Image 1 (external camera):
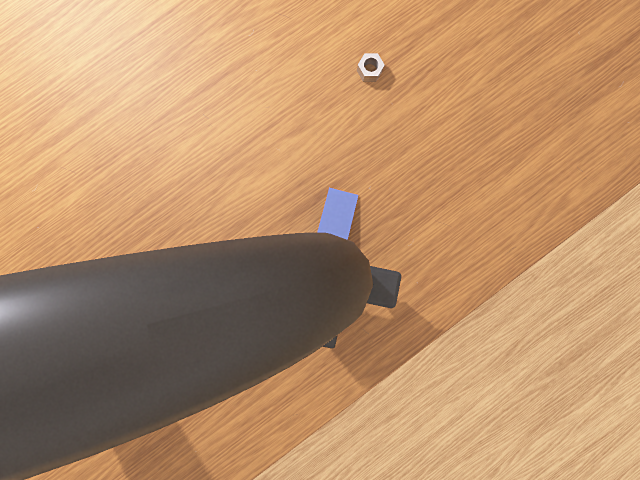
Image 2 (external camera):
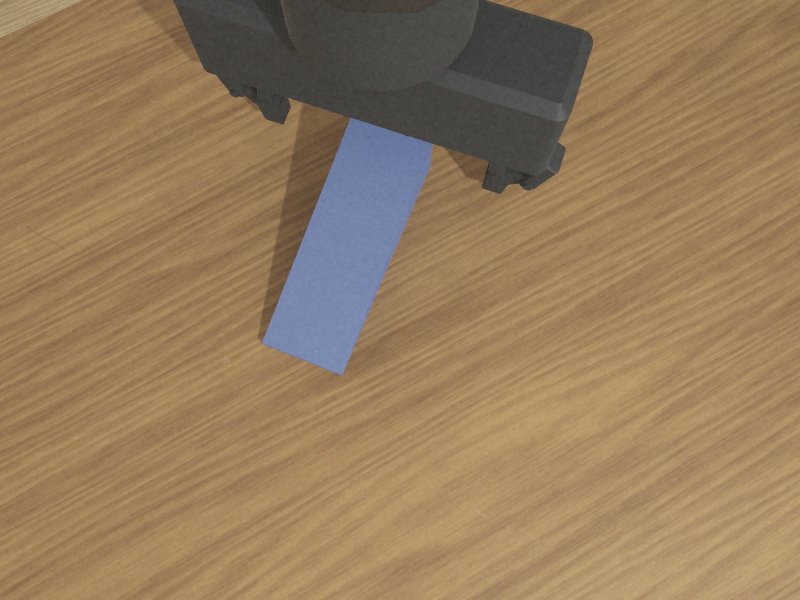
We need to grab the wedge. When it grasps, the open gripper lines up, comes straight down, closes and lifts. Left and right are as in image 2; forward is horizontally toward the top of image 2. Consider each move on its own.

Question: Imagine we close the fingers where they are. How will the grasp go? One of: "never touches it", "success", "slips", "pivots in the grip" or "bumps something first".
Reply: success

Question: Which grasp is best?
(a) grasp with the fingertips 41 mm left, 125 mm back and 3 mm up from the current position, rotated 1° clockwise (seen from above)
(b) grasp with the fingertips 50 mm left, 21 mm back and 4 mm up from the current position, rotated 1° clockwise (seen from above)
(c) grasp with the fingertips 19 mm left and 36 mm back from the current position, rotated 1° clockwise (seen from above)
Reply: (c)

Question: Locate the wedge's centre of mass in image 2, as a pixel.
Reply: (360, 218)

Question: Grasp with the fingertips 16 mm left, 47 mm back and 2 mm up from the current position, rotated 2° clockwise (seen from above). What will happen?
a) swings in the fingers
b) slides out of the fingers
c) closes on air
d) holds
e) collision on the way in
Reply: d

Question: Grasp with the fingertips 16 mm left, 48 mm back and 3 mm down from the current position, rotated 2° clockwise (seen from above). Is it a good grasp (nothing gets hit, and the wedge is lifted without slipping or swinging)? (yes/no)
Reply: yes

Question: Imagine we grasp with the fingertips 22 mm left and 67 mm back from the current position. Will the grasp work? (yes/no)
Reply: yes

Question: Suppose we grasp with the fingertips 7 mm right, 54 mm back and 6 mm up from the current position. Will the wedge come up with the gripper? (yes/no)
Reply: yes

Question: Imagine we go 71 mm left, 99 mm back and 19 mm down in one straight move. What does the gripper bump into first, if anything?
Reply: The table
